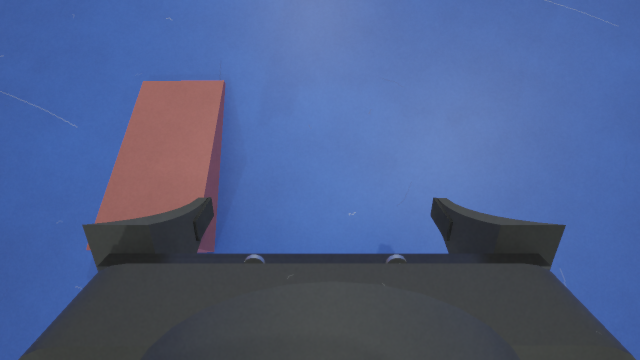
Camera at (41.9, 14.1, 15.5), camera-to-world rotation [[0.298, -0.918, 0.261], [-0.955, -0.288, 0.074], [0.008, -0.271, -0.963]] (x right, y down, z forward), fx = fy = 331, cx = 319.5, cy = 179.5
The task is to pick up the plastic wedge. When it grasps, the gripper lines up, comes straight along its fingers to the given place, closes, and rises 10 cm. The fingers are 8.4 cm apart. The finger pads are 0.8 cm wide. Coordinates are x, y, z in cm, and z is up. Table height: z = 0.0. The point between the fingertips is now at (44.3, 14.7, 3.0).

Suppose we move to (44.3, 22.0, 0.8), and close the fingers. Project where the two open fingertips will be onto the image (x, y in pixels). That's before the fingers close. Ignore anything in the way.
(78, 169) and (260, 169)

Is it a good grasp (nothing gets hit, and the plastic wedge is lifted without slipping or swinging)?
Yes.

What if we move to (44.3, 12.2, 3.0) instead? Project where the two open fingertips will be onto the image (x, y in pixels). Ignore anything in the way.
(273, 225) and (494, 225)
